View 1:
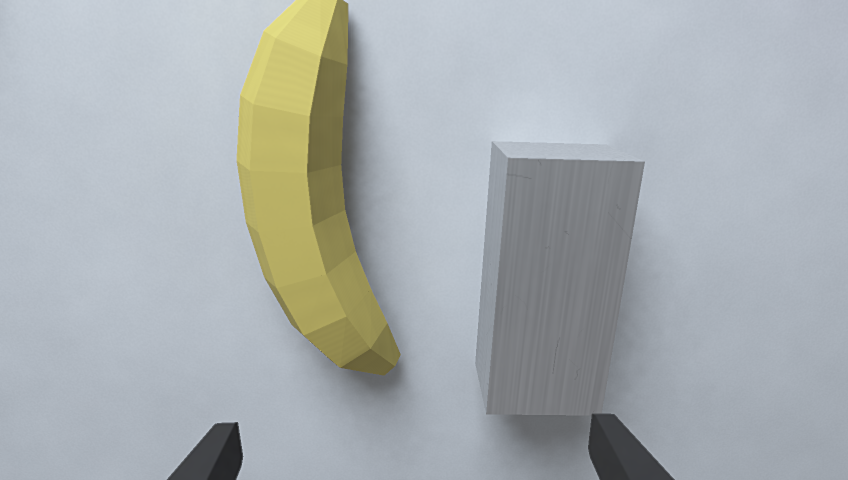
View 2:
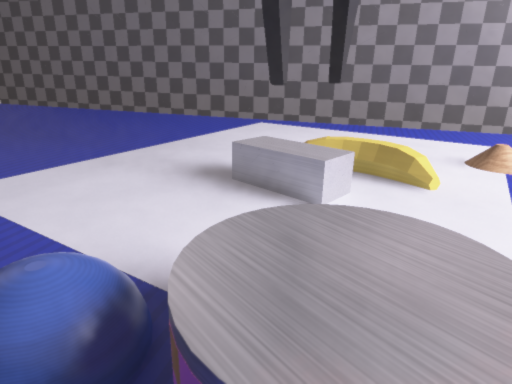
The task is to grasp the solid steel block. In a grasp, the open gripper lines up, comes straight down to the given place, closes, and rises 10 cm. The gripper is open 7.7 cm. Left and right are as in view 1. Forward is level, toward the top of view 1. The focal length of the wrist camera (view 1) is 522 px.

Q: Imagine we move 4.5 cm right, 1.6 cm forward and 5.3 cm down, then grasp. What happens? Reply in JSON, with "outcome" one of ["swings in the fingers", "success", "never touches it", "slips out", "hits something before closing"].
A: {"outcome": "success"}

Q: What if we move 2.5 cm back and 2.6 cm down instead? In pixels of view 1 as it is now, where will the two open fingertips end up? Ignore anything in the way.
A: (279, 448) and (551, 441)

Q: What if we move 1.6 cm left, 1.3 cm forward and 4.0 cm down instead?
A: (222, 304) and (494, 299)

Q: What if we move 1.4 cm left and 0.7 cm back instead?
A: (179, 466) and (523, 457)

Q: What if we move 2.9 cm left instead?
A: (107, 442) and (460, 433)

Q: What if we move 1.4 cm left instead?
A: (177, 440) and (527, 432)

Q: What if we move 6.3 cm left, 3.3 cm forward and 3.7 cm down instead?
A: (27, 243) and (321, 238)

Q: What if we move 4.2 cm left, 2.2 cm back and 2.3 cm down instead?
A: (120, 450) and (402, 443)
